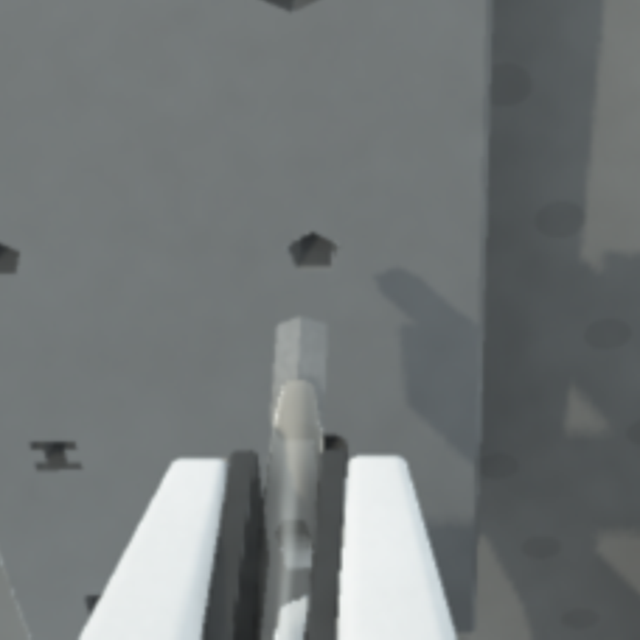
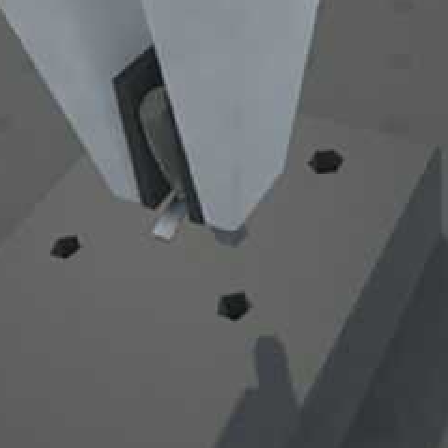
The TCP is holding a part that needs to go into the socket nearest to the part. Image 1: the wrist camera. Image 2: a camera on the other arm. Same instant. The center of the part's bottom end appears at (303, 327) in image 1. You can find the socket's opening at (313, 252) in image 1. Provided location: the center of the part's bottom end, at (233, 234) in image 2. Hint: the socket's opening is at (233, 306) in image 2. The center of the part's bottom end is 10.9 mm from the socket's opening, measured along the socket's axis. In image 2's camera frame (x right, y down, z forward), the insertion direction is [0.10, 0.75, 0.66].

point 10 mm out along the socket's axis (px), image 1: (305, 345)
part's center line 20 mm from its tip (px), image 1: (287, 610)
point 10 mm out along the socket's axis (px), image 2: (221, 257)
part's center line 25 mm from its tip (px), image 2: (167, 123)
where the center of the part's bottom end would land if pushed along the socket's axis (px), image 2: (246, 287)
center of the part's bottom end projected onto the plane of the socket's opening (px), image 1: (312, 226)
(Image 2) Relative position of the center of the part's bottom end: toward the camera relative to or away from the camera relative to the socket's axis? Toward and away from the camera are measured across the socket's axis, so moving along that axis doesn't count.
away
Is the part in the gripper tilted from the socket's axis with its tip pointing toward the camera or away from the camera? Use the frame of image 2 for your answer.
away
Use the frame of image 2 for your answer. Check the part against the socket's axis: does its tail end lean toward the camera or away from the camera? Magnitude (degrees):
toward, 11°
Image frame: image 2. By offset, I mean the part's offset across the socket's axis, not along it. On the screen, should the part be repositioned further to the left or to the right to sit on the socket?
It should be repositioned further to the left.
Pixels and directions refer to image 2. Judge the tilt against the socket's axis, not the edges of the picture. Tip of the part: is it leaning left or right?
Right.
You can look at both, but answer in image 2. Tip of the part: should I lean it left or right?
Left.
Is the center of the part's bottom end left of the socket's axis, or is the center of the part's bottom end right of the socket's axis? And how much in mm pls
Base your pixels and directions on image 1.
left, 0.3 mm
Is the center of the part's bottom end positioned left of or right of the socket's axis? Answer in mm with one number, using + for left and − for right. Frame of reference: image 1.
0.3
